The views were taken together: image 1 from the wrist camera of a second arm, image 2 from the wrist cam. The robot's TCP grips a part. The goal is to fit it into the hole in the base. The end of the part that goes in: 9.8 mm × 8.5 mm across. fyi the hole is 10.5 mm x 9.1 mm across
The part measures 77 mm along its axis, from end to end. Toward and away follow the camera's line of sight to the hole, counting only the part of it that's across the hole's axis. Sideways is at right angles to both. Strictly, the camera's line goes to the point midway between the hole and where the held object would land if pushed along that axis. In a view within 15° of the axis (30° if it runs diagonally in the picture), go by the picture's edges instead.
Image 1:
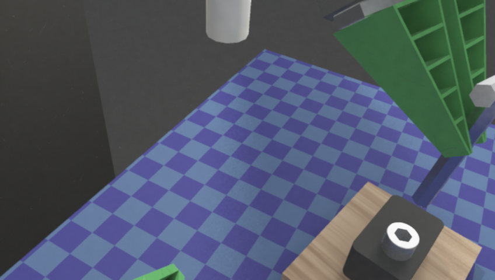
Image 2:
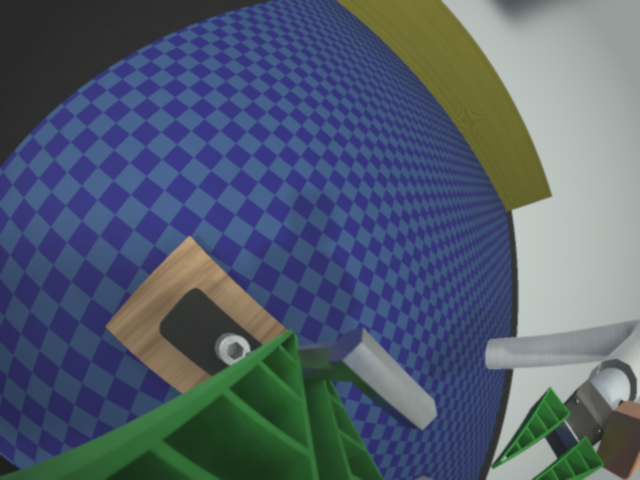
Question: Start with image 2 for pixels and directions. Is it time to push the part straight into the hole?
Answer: No. Tilt the part's rear end 7° down in the image and 7° away from the camera, pivoting on its tip. Twist it 8° counterclockwise, as seen from its rear end. Then push it straight in.
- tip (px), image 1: (420, 201)
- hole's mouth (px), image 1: (403, 234)
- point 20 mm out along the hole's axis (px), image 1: (415, 211)
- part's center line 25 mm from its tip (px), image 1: (445, 166)
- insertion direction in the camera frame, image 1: [-0.07, 0.76, 0.65]
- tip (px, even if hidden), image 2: (253, 360)
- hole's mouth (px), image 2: (235, 350)
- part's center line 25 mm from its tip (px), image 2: (273, 361)
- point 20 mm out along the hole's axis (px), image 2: (247, 357)
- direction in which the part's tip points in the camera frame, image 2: [-0.53, 0.40, 0.75]
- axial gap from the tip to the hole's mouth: 0.028 m
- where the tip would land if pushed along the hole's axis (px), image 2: (235, 351)
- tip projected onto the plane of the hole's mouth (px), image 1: (403, 234)
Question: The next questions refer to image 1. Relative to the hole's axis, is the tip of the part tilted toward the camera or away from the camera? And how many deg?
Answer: 7° toward
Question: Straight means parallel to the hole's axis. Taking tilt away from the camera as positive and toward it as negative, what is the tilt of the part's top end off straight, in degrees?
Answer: +7°
